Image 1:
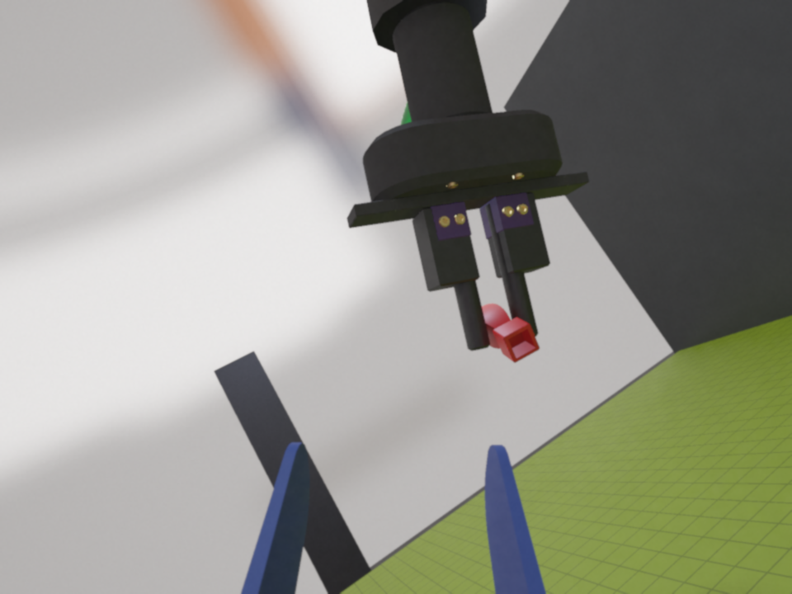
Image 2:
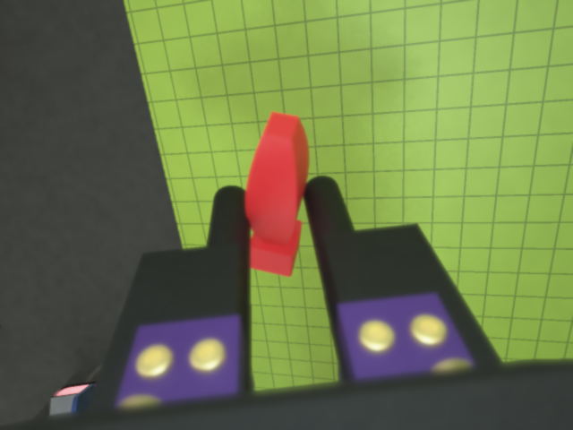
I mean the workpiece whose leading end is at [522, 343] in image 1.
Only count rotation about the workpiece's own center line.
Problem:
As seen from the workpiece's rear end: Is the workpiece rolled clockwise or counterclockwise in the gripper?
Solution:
Clockwise

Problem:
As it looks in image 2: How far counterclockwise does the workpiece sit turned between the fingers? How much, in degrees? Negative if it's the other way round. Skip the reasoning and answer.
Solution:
-18.5

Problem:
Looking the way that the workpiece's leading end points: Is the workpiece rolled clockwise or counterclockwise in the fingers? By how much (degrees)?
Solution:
Clockwise, 18.5°

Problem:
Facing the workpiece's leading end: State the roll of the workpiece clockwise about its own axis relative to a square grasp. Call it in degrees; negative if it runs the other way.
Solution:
-18.5

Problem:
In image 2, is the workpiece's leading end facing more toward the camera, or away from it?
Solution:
Away
